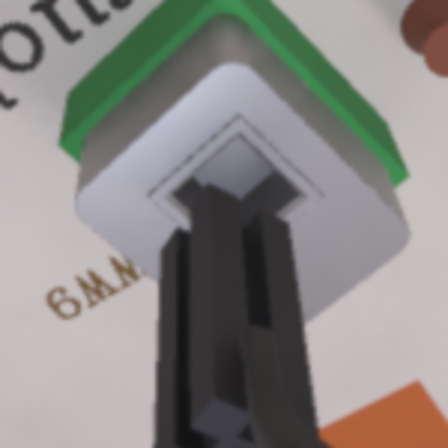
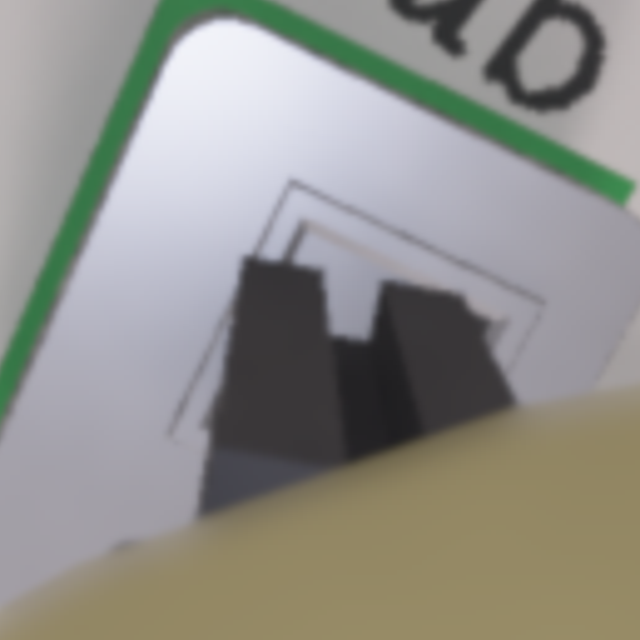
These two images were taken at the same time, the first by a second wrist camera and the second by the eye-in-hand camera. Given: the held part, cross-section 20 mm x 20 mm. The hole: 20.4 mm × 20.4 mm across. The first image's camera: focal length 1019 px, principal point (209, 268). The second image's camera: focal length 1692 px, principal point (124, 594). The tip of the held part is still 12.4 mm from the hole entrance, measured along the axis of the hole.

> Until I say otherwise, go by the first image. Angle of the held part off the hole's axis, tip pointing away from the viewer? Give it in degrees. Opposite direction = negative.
-3
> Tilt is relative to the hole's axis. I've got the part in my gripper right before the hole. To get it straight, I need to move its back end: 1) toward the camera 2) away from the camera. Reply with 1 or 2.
1
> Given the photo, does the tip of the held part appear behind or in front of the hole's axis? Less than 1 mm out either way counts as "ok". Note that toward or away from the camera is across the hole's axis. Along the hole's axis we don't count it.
Behind
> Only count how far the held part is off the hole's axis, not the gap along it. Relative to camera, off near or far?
Far
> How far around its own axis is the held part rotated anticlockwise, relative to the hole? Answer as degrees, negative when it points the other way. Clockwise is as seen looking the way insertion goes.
+16
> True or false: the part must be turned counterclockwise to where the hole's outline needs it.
False
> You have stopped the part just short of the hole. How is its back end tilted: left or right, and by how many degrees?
Left, 2°
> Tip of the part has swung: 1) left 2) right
2
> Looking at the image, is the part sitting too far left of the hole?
Yes
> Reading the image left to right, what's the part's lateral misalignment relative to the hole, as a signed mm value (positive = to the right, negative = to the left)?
-3.5 mm
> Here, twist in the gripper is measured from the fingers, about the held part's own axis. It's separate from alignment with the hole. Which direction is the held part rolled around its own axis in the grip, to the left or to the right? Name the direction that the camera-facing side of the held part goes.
Right
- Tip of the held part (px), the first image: (224, 236)
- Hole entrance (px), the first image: (236, 197)
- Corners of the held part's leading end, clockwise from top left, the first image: (208, 181), (289, 222), (239, 287), (160, 250)
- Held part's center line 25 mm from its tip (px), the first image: (228, 311)
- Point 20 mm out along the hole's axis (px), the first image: (242, 245)
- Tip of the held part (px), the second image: (329, 382)
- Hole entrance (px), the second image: (353, 372)
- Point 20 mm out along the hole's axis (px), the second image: (376, 426)
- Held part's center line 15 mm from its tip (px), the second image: (334, 425)
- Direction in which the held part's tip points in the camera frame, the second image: [0.09, -0.35, 0.93]
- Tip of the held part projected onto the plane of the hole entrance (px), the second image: (318, 351)
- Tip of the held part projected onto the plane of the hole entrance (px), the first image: (221, 207)
